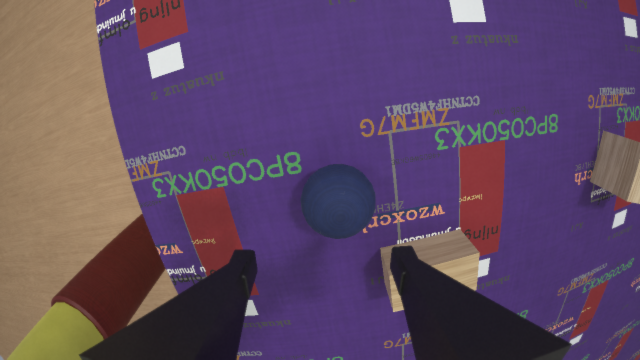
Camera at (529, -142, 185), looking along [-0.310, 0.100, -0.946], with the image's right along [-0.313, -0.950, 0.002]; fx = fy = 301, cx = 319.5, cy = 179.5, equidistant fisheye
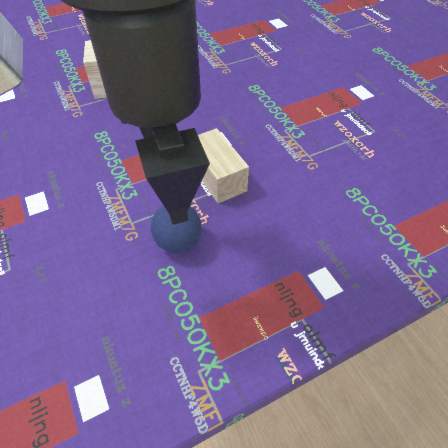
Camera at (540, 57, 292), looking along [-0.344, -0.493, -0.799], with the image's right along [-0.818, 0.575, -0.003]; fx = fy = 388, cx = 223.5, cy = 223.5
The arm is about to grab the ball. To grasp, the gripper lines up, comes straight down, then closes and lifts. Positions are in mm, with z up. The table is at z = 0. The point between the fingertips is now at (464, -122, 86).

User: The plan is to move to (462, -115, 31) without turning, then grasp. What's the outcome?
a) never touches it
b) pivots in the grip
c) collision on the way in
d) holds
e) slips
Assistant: c

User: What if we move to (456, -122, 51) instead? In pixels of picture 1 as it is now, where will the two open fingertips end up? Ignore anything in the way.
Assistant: (274, 234) and (379, 232)

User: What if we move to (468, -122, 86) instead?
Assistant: (252, 252) and (388, 250)
